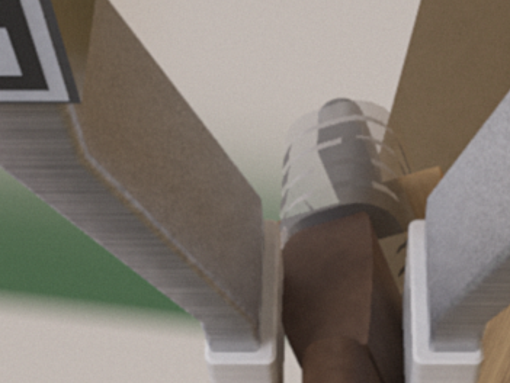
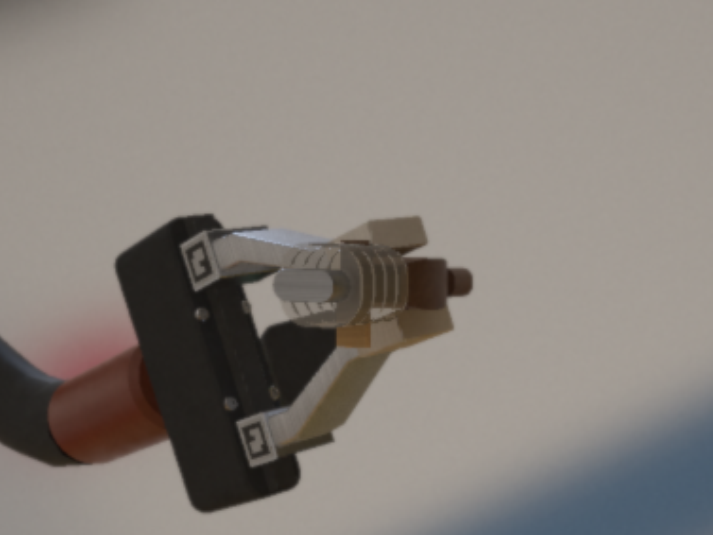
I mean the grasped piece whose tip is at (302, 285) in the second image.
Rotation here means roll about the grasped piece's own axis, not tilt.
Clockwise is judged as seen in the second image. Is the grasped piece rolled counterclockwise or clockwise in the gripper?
Clockwise
